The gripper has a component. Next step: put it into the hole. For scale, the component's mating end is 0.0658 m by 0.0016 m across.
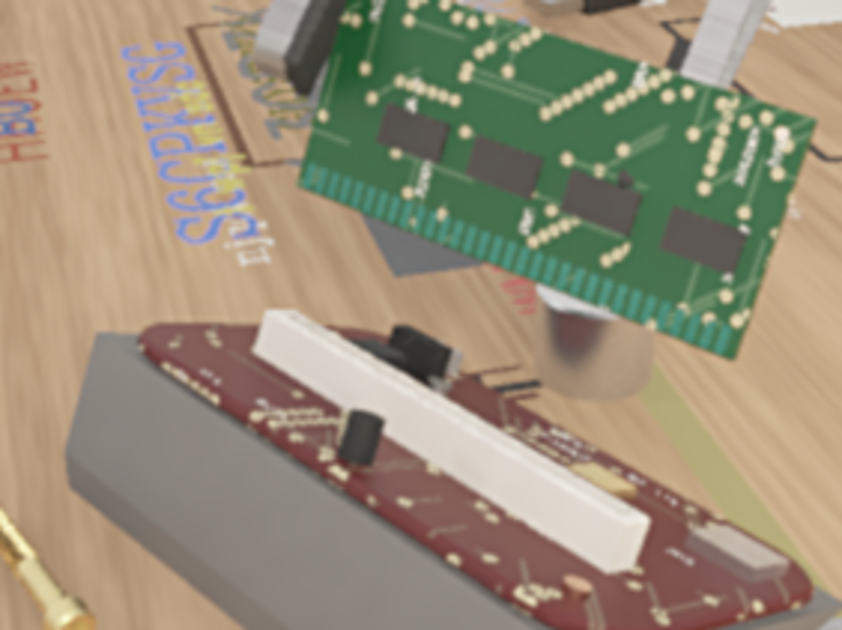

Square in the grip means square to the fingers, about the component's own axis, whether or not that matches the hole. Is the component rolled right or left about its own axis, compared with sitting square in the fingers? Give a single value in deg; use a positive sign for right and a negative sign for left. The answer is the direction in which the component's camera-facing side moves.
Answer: -14.6
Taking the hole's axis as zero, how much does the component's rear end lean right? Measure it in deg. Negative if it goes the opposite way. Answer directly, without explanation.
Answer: -1.5
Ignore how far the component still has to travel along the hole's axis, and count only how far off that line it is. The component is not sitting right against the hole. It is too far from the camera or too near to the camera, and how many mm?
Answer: Too near to the camera, by 7 mm.
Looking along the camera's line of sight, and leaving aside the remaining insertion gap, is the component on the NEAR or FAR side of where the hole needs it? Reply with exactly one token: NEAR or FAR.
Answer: NEAR
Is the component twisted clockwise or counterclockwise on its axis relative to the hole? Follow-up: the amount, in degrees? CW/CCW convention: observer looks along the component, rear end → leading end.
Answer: 13.7° counterclockwise
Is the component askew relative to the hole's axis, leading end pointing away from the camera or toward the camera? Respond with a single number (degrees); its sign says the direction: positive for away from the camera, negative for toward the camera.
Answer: 1.2
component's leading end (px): (501, 268)
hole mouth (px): (441, 403)
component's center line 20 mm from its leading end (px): (545, 119)
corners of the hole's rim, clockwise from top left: (279, 312), (292, 312), (635, 513), (623, 515)
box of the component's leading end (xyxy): [302, 189, 727, 359]
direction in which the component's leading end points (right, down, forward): [-0.27, 0.93, 0.23]
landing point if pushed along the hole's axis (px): (450, 421)
